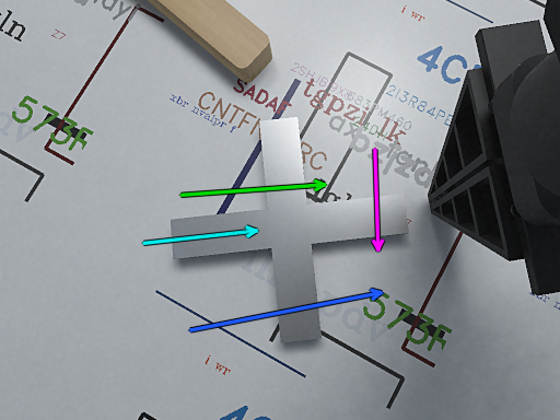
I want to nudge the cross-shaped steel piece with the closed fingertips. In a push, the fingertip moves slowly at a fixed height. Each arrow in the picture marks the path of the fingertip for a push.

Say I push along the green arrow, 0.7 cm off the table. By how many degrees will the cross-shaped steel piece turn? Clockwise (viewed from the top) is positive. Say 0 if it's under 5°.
30
